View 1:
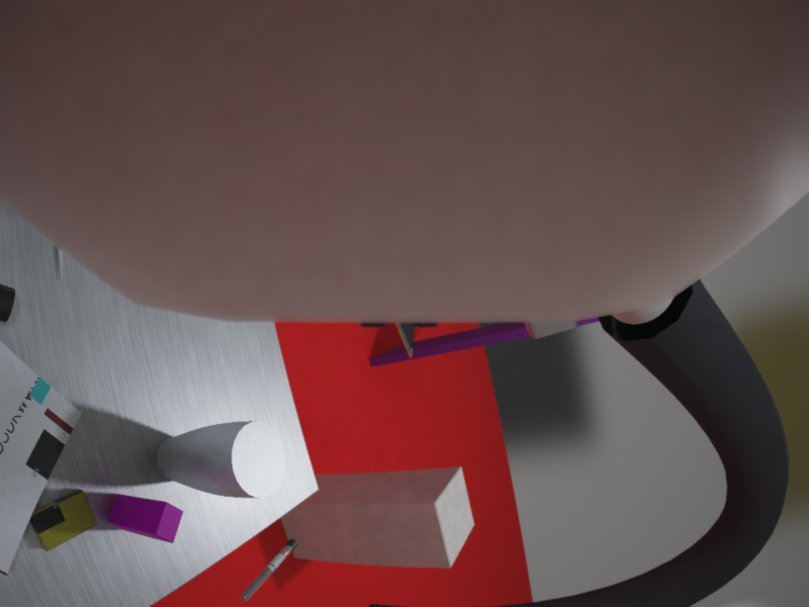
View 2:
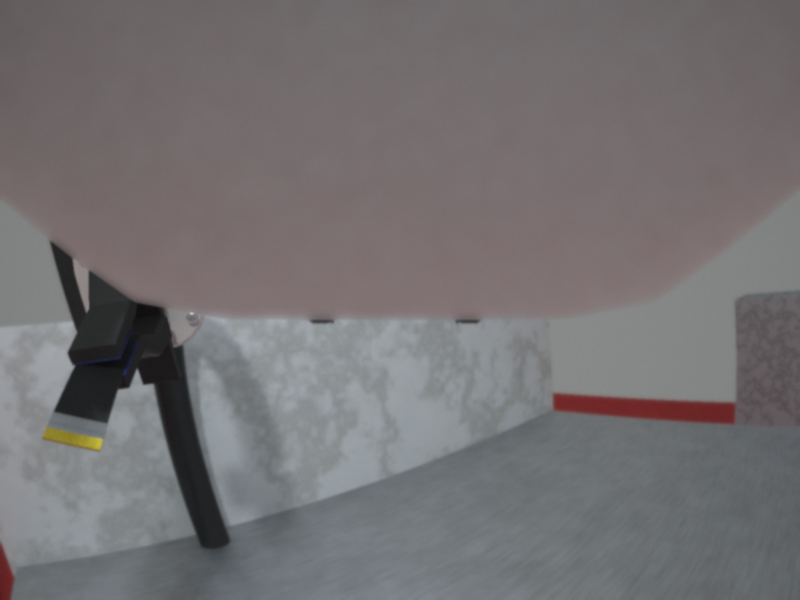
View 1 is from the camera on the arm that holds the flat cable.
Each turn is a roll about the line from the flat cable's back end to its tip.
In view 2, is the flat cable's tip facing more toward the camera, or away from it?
toward
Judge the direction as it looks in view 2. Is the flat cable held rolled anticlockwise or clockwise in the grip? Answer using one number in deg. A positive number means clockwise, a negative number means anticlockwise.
22
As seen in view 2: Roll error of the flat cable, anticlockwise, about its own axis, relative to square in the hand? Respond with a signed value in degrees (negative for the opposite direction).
-22
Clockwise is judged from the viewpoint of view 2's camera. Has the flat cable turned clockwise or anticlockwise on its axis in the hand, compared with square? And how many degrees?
clockwise, 22°
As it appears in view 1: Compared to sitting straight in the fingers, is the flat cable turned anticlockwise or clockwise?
anticlockwise
